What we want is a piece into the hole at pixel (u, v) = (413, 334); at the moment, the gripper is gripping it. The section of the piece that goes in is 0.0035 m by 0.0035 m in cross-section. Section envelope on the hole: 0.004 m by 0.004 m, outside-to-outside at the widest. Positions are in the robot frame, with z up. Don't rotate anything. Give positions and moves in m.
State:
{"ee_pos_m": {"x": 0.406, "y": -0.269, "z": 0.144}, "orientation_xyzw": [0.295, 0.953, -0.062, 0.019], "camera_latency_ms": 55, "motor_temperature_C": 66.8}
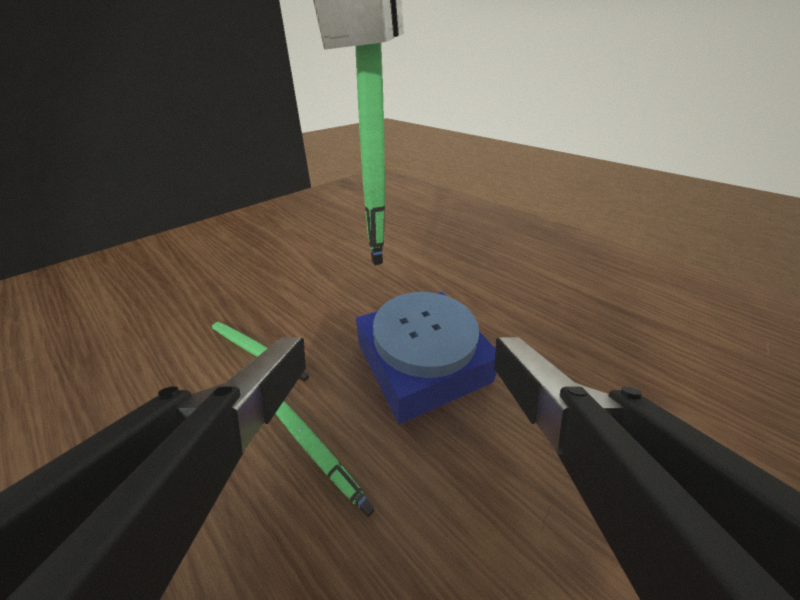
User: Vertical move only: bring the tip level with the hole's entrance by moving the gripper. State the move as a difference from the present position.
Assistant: {"x": 0.000, "y": 0.000, "z": -0.047}

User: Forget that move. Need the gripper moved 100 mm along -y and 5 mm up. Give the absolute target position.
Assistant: {"x": 0.406, "y": -0.369, "z": 0.149}
